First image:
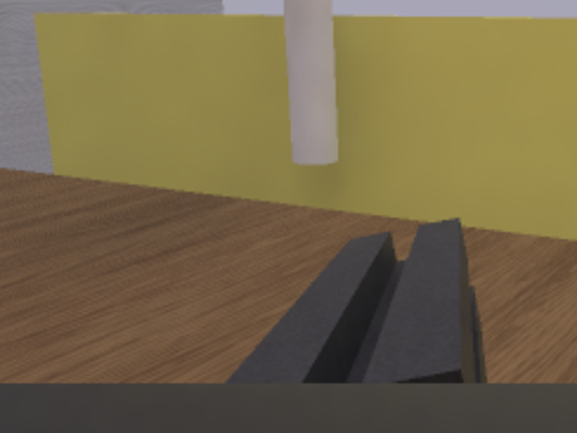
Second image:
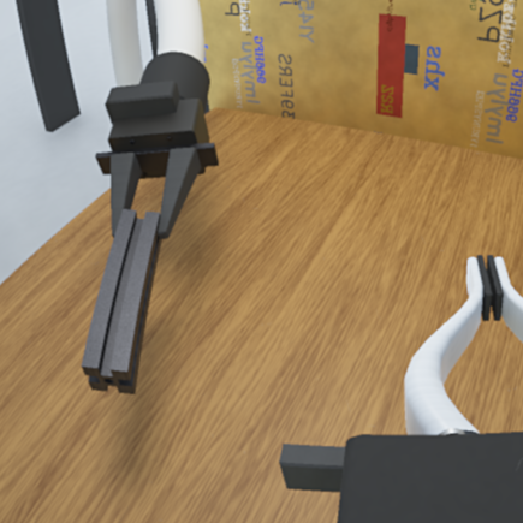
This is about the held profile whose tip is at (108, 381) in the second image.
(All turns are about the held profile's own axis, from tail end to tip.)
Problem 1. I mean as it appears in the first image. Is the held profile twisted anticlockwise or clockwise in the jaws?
anticlockwise

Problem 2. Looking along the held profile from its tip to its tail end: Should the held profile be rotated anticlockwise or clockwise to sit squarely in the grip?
anticlockwise

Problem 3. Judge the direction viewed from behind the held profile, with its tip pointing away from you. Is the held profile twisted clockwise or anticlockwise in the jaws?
anticlockwise
